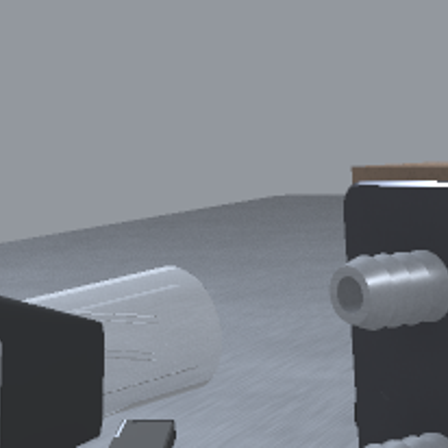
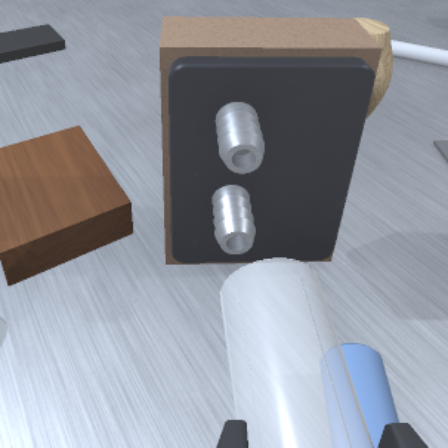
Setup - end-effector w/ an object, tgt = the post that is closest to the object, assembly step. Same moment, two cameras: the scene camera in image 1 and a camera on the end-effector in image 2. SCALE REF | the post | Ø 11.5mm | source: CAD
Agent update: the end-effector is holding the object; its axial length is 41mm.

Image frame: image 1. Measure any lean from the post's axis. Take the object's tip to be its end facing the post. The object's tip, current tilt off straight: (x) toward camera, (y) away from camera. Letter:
y
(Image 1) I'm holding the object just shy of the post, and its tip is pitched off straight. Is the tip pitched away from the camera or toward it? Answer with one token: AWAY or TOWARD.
AWAY
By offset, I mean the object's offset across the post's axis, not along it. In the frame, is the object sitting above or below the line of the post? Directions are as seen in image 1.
Below
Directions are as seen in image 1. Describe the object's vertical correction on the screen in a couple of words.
Move it up
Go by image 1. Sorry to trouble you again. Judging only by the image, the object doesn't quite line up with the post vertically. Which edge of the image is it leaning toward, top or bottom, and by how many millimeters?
Bottom, 1.6 mm
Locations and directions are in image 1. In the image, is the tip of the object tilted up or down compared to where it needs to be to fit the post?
up
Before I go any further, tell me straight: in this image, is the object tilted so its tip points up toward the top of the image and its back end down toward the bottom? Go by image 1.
Yes
